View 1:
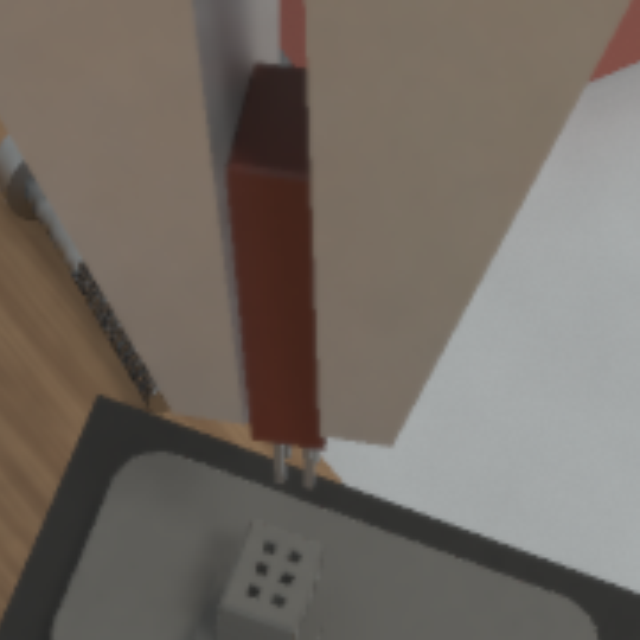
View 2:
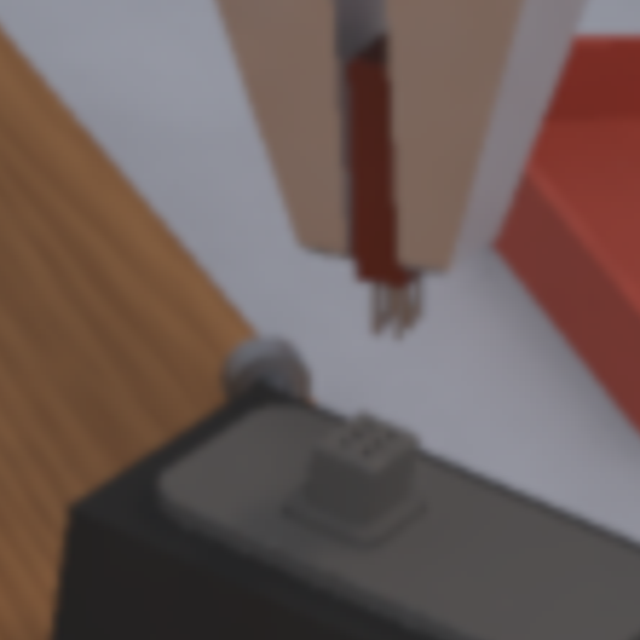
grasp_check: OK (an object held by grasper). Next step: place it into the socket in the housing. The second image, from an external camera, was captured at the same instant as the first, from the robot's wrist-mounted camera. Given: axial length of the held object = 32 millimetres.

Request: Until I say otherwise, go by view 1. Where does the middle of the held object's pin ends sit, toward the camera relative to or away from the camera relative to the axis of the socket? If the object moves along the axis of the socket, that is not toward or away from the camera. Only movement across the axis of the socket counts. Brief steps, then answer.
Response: View 1: tip at (301, 457), socket at (274, 573)
View 2: tip at (398, 326), socket at (367, 438)
Let g be the gap along the axis, d the offset away from view 1's camera, and s the offset to the right in view 1
s ≈ 0.0 mm
In view 1 it looks 9.8 mm out along the axis: 0.56 g + 0.83 d = 9.8
In view 2 it looks 12.4 mm out along the axis: 0.87 g + 0.46 d - 0.17 s = 12.4
Solving: g = 12.5 mm, d = 3.4 mm
Answer: Away
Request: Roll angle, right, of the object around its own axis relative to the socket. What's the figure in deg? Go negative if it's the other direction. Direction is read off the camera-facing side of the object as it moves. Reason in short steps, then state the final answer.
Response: Across its tip, its midline runs from (282, 454) to (319, 459)
Matched to the socket, that would run from (283, 452) to (319, 461)
So it's rolled about 5° right
Answer: 5
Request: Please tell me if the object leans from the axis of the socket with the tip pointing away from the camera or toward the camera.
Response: Away
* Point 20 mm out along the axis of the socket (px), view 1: (306, 430)
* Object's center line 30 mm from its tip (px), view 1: (287, 145)
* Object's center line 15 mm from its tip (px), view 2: (395, 198)
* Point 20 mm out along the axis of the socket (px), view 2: (395, 275)
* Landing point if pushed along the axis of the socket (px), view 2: (381, 426)
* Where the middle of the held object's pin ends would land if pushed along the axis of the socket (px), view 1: (281, 542)
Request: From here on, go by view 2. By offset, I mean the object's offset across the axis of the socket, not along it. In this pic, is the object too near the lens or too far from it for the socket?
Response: Too far
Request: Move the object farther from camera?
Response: No
